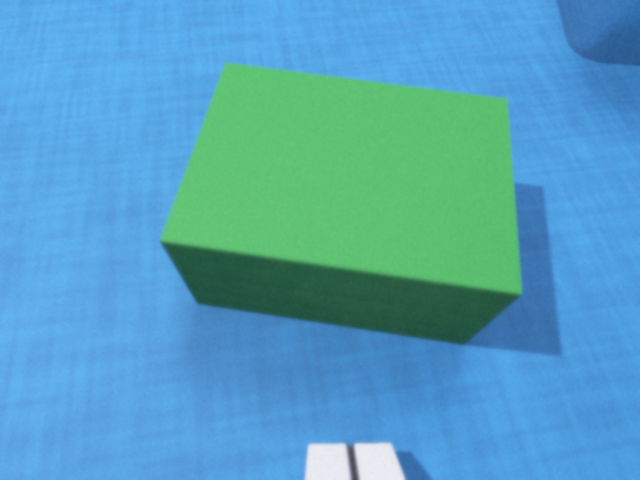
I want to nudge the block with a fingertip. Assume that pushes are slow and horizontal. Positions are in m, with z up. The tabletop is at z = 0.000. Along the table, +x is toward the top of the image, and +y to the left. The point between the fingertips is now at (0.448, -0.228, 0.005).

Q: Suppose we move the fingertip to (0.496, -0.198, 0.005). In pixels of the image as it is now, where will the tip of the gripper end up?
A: (234, 279)

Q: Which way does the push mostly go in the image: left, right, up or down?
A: up

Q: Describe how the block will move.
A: It slides, and turns clockwise by about 20° (seen from above).

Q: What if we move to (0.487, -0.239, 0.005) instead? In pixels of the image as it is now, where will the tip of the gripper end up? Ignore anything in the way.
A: (385, 311)

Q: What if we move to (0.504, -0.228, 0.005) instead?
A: (343, 253)

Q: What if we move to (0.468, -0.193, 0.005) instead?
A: (205, 380)

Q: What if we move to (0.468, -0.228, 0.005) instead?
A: (347, 382)
